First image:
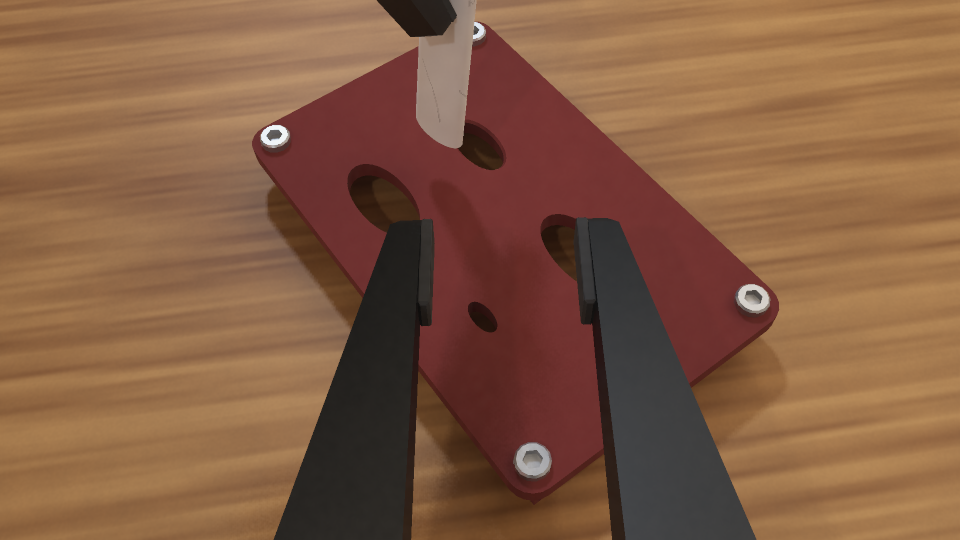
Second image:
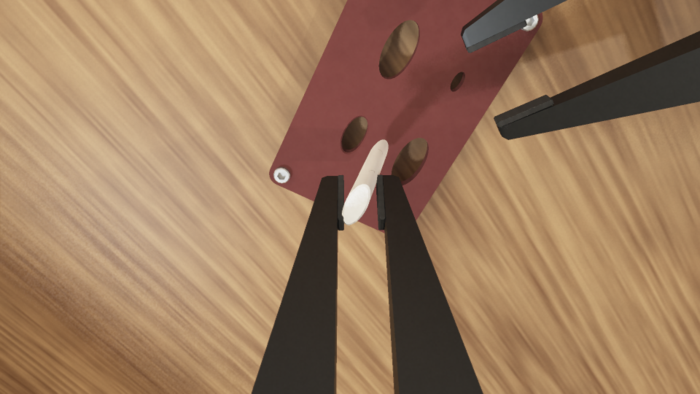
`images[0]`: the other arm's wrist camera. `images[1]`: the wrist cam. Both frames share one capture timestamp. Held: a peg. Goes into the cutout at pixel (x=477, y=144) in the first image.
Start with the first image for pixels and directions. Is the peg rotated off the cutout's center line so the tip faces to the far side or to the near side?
Near side

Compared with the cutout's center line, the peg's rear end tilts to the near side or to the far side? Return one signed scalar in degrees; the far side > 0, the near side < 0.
7.3

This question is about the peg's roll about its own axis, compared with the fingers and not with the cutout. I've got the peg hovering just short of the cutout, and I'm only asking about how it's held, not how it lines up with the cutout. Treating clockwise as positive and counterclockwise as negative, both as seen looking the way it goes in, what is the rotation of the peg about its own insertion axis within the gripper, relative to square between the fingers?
25.6°

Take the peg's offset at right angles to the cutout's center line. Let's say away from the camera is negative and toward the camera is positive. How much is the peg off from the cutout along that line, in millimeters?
+5 mm

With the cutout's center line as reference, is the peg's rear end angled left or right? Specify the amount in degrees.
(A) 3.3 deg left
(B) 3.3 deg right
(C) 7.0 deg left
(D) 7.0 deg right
D

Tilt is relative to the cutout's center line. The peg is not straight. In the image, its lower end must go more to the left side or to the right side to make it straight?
right
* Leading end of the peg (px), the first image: (438, 130)
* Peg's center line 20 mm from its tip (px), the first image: (444, 52)
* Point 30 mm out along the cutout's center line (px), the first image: (473, 46)
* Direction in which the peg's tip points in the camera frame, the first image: [-0.09, 0.64, 0.76]
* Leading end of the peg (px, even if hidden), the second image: (377, 155)
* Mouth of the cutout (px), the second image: (354, 135)
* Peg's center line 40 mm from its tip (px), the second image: (360, 194)
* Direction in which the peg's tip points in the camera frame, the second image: [0.18, -0.38, 0.91]
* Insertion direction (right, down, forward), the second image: [0.01, -0.42, 0.91]
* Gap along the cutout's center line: 12 mm
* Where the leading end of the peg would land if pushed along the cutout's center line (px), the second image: (376, 145)
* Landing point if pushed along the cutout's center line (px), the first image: (442, 164)

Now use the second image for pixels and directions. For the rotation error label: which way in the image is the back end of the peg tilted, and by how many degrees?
Left, 9.6°

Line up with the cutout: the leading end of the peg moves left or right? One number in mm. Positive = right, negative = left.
-8

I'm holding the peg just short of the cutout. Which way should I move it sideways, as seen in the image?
Left.

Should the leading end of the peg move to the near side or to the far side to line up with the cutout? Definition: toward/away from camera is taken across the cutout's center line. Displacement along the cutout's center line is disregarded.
Near side

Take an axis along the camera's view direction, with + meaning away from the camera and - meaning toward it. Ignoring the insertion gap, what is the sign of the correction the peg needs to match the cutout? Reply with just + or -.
-
